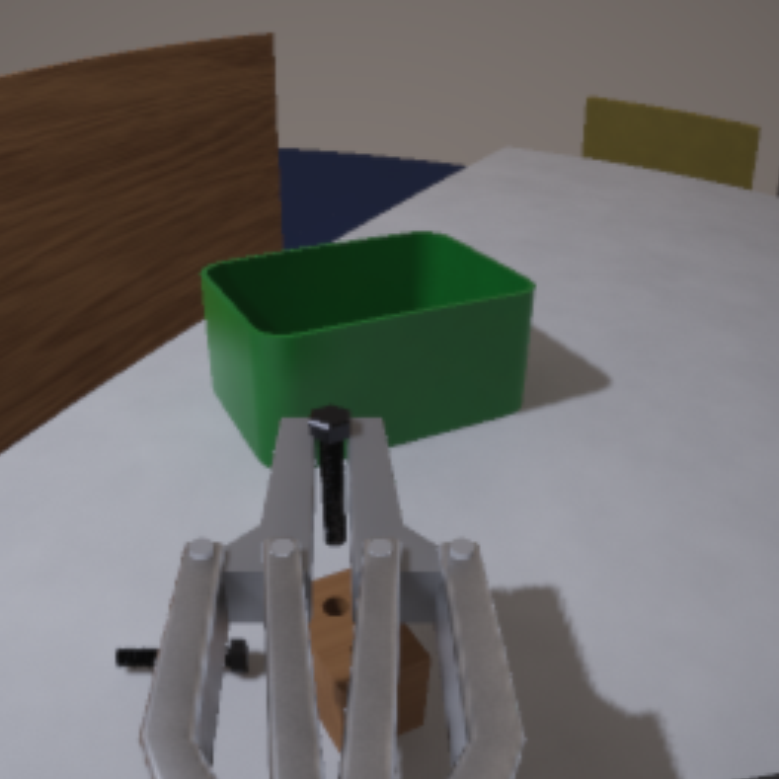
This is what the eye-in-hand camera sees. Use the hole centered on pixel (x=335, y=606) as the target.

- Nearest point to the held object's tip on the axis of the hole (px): x=335, y=573
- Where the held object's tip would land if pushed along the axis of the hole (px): x=336, y=573
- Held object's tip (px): x=335, y=540
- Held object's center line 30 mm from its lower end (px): x=331, y=442
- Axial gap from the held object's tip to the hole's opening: 11.6 mm
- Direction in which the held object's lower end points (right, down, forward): [0.04, 0.83, 0.56]
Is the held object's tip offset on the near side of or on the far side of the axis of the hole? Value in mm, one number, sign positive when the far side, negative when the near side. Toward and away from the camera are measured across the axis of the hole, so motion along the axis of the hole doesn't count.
12.6
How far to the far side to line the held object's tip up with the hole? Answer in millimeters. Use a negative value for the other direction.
-12.6
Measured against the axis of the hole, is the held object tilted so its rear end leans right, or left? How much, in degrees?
Left, 1 degree
